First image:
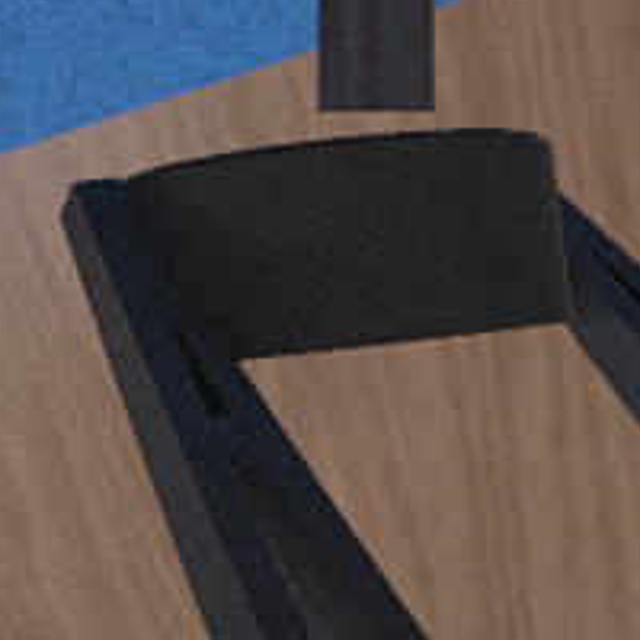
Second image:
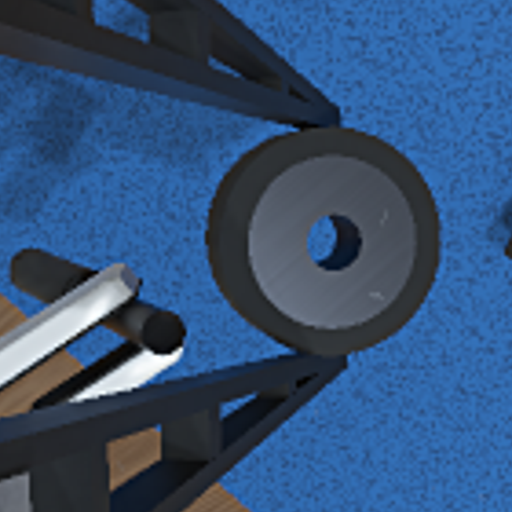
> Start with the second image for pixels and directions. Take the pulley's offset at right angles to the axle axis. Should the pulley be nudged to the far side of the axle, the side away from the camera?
No
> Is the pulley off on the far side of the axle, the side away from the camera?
Yes
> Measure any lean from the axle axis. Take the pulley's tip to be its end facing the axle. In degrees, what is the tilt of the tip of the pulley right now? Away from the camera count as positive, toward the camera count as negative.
+10°
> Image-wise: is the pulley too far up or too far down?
Too far up
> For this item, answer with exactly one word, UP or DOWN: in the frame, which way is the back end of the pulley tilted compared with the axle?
DOWN
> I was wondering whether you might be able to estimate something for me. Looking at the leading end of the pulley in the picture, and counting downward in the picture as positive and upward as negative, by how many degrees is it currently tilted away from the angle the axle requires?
-3°
